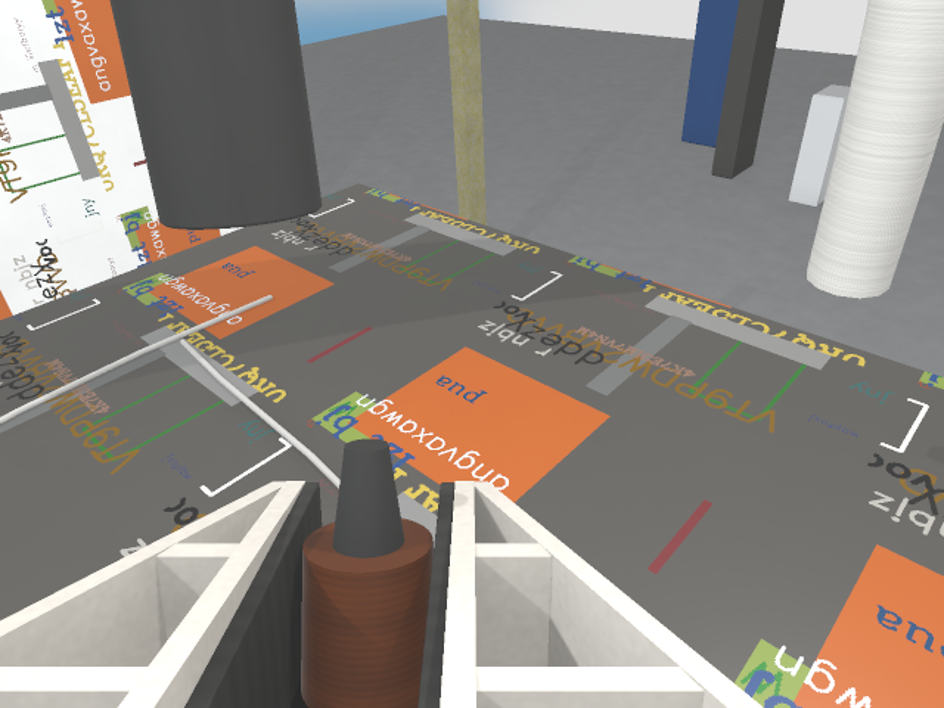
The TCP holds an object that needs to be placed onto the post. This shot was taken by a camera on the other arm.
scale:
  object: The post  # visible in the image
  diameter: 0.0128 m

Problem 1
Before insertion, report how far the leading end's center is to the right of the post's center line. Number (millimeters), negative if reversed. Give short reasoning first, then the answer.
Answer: Leading end at (243, 214), post at (366, 445)
Gap along the axis ≈ 20.2 mm
Pushed straight on, it lands at (253, 408)
Its miss has a component of 110.5 px to the left
Scale that way ≈ 10.64 px/mm
Offset = 110.5 / 10.64 = 10.4 mm
=> -10.4
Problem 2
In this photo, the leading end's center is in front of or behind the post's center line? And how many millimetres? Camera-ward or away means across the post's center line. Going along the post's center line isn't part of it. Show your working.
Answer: Leading end at (243, 214), post at (366, 445)
Gap along the axis ≈ 20.2 mm
Pushed straight on, it lands at (253, 408)
Its miss has a component of 43.1 px away from the viewer
Scale that way ≈ 2.73 px/mm
Offset = 43.1 / 2.73 = 15.8 mm
=> 15.8 mm behind
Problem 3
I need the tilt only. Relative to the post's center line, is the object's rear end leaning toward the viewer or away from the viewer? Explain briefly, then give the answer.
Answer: If it were straight, the object would be seen about 92° from end-on
It's seen about 82° from end-on
Its rear end leans 92 - 82 = 10° toward the viewer, so its leading end points away from the viewer
=> Toward
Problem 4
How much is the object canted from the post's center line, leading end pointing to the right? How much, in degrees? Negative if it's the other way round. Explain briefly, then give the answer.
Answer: Leading end at (243, 214)
10 mm back along its center line: (225, 109)
If it were straight, that would be at (238, 111)
The difference has a component of 11.9 px to the left
At about 10.87 px/mm, that's 11.9 / 10.87 = 1.1 mm
Its rear end leans asin(1.1 / 10) = 6° that way, so its leading end points to the right
=> +6
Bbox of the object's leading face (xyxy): [160, 201, 322, 230]
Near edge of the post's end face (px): (368, 451)
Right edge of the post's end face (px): (388, 443)
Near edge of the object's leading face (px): (240, 227)
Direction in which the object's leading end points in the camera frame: [0.06, 0.93, 0.37]
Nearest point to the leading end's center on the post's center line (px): (361, 210)
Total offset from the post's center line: 18.9 mm
